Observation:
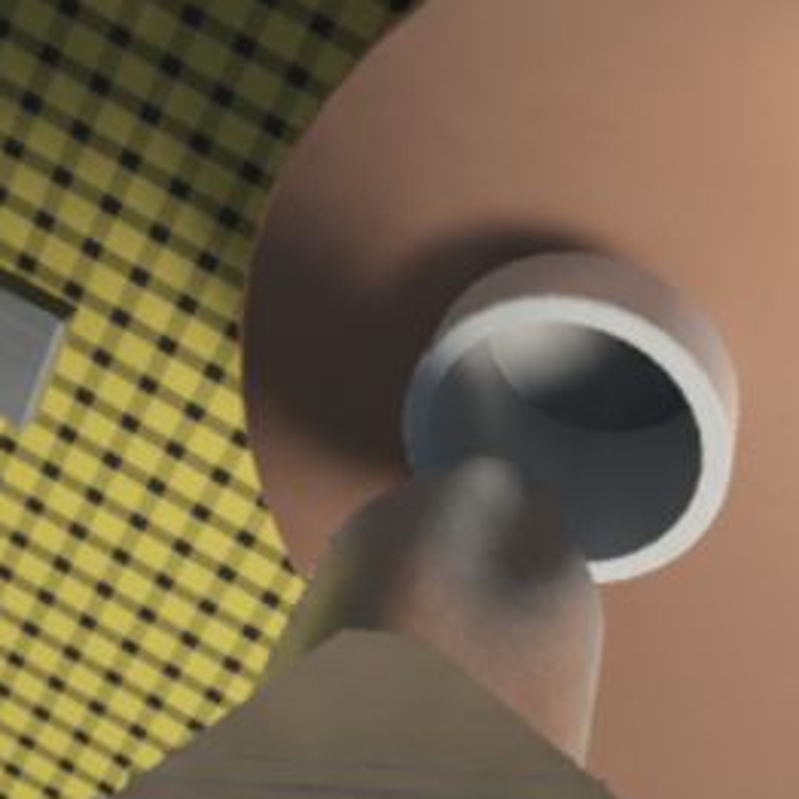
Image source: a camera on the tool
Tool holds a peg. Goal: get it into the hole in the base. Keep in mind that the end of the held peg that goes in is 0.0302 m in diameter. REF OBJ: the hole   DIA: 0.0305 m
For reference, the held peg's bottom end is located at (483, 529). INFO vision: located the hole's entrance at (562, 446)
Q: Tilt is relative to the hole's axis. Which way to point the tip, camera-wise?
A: Toward the camera.
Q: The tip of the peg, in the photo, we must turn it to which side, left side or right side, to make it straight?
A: right
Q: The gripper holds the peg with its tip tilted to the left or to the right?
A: The tip is tilted to the left.
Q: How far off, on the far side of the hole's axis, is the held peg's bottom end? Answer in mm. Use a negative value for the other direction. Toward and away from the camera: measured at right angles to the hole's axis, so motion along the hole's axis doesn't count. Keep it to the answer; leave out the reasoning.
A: 13
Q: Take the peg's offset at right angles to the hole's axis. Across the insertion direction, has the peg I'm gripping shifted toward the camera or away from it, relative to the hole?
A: It has shifted away from the camera.
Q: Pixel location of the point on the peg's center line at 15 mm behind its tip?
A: (460, 599)
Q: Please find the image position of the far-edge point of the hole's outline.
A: (522, 552)
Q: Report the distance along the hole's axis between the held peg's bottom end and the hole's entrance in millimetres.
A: 1 mm
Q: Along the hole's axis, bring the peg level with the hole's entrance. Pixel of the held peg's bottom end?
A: (485, 523)
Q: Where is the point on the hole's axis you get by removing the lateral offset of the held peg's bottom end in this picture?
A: (560, 451)
